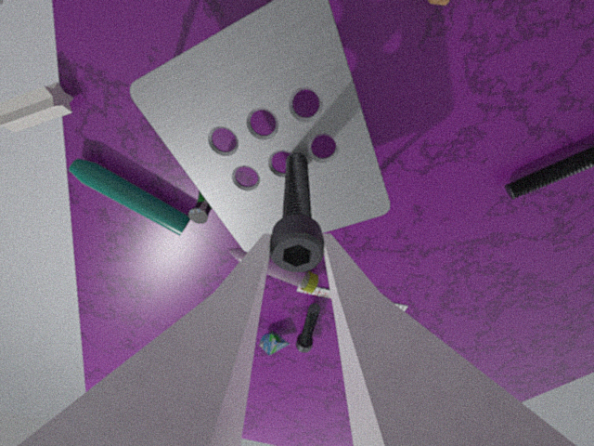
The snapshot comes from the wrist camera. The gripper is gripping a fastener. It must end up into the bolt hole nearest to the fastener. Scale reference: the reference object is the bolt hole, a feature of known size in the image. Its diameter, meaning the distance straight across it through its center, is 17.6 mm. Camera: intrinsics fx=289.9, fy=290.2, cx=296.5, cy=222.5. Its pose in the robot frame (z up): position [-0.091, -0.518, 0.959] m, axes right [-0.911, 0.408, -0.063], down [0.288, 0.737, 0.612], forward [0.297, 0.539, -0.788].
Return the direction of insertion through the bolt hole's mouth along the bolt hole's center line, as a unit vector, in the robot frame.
[0.00, 0.00, -1.00]
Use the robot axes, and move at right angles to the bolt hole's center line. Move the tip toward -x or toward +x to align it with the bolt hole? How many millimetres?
10.1 mm +x
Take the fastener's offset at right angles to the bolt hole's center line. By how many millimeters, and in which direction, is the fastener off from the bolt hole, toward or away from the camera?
4.0 mm toward the camera
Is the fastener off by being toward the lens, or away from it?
Toward the lens, 4.0 mm.
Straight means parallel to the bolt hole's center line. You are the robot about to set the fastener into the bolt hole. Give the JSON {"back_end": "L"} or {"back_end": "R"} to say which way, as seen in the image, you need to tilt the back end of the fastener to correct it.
{"back_end": "L"}
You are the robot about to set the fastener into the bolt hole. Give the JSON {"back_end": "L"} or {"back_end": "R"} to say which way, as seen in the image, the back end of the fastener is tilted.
{"back_end": "R"}
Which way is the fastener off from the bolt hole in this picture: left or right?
right
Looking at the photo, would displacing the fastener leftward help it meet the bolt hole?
Yes
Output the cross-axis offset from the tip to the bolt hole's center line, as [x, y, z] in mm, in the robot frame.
[10.1, -2.1, 0.0]
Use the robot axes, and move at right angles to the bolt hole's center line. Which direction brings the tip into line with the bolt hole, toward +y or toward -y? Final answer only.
-y
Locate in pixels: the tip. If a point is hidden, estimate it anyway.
x=296, y=162
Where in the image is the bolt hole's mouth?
x=283, y=164
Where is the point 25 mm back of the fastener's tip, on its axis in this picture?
x=296, y=179
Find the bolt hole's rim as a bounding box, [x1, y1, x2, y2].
[270, 152, 295, 175]
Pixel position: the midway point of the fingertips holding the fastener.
x=297, y=236
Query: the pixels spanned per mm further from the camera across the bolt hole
1.3
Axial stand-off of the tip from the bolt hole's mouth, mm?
0.6 mm
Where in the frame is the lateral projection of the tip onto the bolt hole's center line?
x=282, y=164
